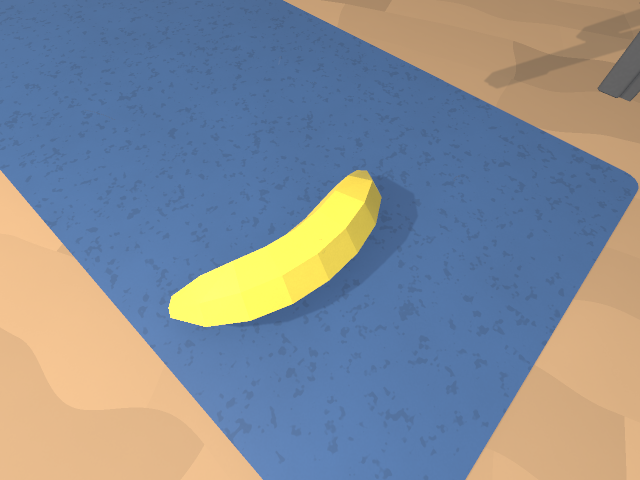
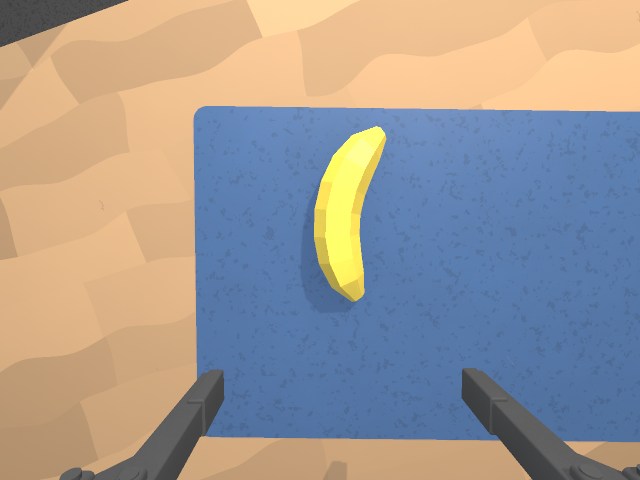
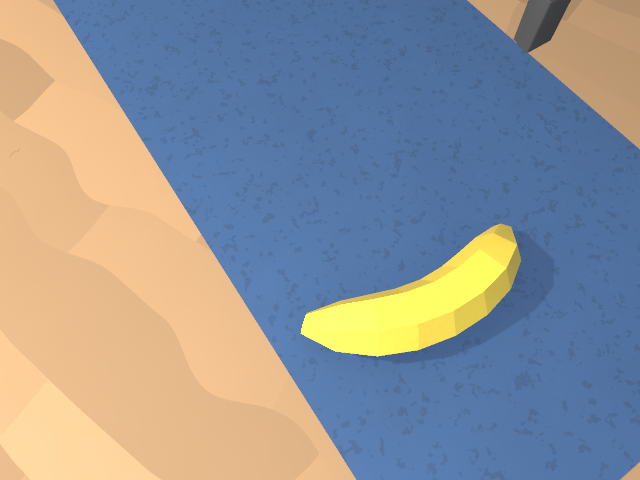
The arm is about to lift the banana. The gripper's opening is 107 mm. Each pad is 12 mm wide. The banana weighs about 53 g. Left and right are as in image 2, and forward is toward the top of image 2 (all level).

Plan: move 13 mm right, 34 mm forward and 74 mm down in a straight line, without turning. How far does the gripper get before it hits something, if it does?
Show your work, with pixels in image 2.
Path of the gripper's tip: (342, 384) to (355, 278)
Height above the table: 87 mm to 13 mm
Nothing is in the way.
Answer: All the way
